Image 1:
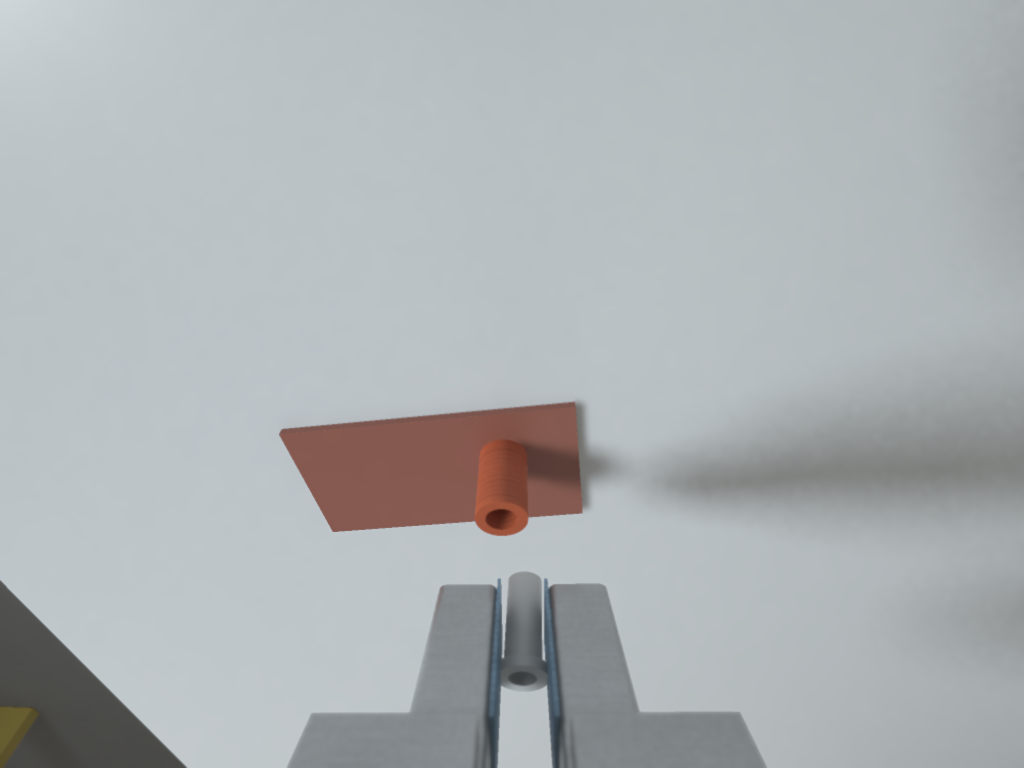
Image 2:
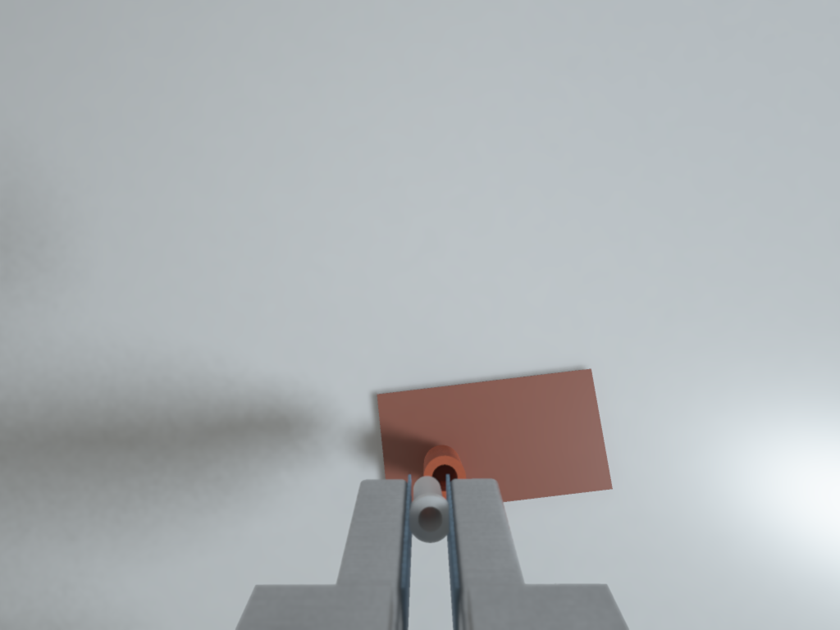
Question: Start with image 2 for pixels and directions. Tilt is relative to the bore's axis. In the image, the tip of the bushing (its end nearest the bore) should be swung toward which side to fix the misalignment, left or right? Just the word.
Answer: right
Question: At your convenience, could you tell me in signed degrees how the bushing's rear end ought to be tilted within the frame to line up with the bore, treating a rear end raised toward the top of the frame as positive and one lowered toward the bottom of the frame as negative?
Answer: +3°
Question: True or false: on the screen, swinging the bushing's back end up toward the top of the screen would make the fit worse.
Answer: False
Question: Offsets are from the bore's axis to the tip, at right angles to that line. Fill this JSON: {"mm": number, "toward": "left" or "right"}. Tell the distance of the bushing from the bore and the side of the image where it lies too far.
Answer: {"mm": 5.5, "toward": "left"}
